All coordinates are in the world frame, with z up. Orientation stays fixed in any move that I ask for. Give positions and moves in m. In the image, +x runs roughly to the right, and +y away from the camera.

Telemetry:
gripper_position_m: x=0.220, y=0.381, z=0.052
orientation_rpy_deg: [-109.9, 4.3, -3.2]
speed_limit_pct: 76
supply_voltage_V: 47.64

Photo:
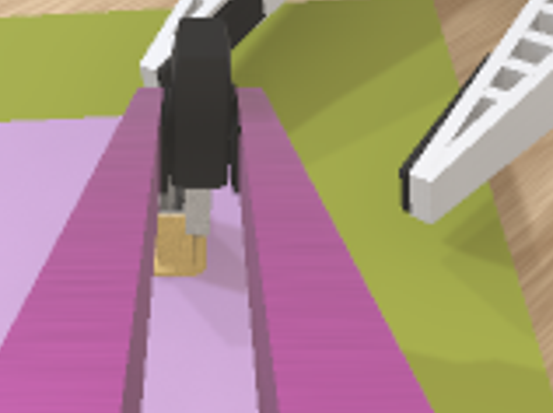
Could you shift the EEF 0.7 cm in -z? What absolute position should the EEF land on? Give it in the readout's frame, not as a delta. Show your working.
Now at x=0.220, y=0.381, z=0.052
Move by x=0.000, y=0.000, z=-0.007
x: 0.220 + 0.000 = 0.220
y: 0.381 + 0.000 = 0.381
z: 0.052 - 0.007 = 0.045
So: x=0.220, y=0.381, z=0.045
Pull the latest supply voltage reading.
47.64 V
